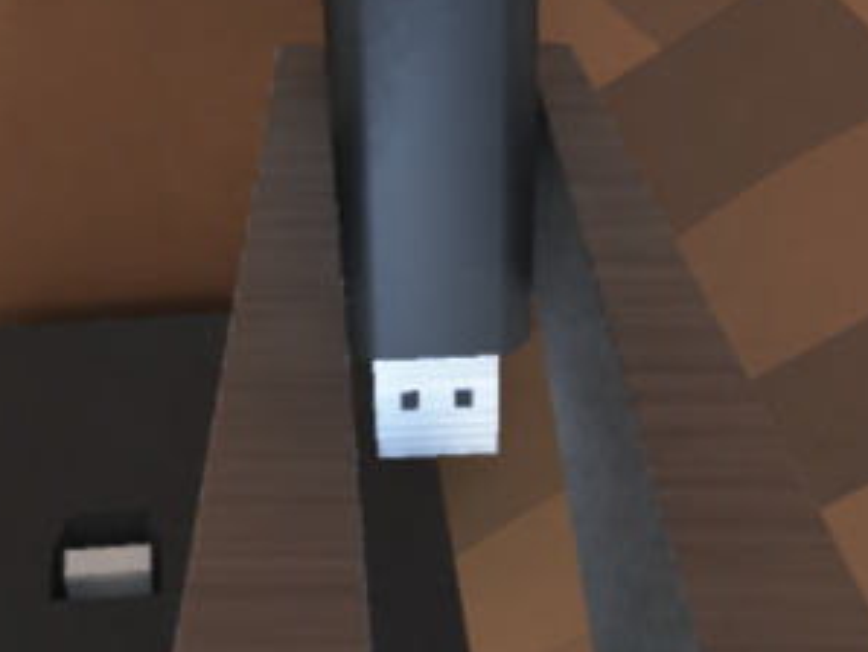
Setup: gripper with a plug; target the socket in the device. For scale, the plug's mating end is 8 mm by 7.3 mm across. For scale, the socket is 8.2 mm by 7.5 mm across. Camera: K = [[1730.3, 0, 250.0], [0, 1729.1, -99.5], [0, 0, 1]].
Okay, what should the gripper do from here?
Twist the plug 3° counterclockwise, as seen from its back end. Shift the plug 24.2 mm left and 2.3 mm away from the camera. Then guide it straight in.
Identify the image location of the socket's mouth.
[106, 553]
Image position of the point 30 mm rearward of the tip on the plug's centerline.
[426, 73]
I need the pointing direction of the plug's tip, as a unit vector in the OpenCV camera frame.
[0.07, 0.85, 0.53]
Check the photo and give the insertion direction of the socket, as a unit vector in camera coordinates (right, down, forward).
[0.05, 0.84, 0.54]
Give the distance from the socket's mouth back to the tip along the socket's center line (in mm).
15.6 mm
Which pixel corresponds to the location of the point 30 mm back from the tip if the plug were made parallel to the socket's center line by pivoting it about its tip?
[437, 77]
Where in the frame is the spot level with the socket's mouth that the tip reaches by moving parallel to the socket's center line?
[431, 556]
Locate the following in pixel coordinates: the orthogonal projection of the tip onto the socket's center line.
[86, 413]
